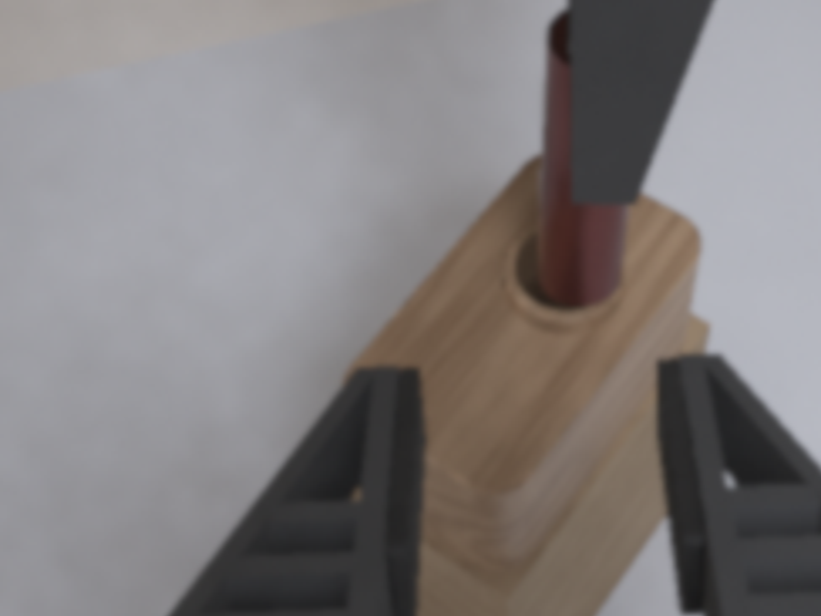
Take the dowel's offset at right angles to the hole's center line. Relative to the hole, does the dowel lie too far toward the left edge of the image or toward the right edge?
It lies too far toward the right edge.
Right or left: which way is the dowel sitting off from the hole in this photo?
right
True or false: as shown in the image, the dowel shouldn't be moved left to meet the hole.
False
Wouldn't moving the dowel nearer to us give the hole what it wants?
No
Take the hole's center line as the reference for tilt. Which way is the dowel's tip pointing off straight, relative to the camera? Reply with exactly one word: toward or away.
toward
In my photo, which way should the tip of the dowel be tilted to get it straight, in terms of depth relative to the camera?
Away from the camera
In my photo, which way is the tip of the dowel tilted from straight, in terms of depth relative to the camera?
Toward the camera
